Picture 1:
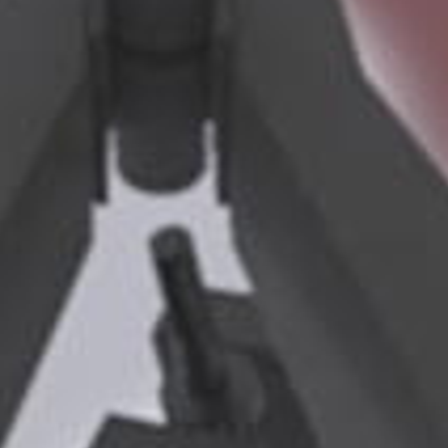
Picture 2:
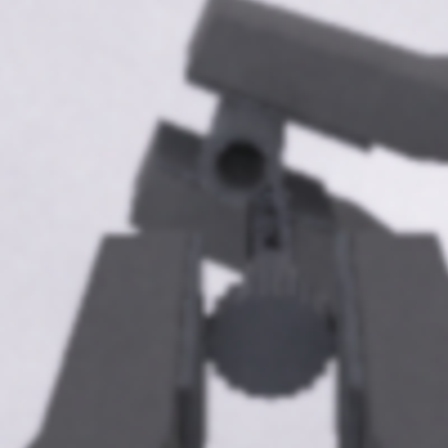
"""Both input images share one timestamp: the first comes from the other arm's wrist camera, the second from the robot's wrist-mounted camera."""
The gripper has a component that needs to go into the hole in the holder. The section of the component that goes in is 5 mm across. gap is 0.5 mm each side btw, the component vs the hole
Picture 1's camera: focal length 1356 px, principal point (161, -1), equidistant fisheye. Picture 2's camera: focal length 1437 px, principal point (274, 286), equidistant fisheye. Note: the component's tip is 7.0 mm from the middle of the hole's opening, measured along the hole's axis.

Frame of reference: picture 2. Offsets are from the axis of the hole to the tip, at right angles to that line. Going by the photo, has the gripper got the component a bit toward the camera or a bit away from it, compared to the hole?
A bit away from the camera, 1.7 mm.
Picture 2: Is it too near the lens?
No
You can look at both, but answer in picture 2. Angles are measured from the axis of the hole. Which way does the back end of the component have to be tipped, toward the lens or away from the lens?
Toward the lens
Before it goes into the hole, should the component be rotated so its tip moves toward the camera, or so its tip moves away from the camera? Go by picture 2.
It should be rotated so its tip moves away from the camera.
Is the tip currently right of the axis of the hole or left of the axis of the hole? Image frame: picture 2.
right
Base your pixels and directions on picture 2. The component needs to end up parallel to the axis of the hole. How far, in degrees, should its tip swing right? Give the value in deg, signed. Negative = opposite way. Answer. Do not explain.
3.4
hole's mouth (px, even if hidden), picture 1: (161, 164)
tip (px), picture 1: (169, 239)
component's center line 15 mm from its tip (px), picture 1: (195, 337)
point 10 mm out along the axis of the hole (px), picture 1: (162, 230)
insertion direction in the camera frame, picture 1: [0.00, -0.77, -0.63]
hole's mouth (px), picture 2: (241, 167)
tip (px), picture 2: (269, 203)
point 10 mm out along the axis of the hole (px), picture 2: (237, 191)
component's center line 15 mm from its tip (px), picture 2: (270, 277)
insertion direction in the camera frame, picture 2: [0.02, -0.33, 0.94]
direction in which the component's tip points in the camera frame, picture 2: [-0.01, -0.53, 0.85]
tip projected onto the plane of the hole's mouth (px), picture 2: (271, 186)
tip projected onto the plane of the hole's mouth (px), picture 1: (169, 193)
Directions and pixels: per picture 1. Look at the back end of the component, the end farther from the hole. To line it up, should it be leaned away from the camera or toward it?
Away
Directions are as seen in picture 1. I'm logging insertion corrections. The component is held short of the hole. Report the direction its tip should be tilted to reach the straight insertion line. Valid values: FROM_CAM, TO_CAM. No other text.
TO_CAM
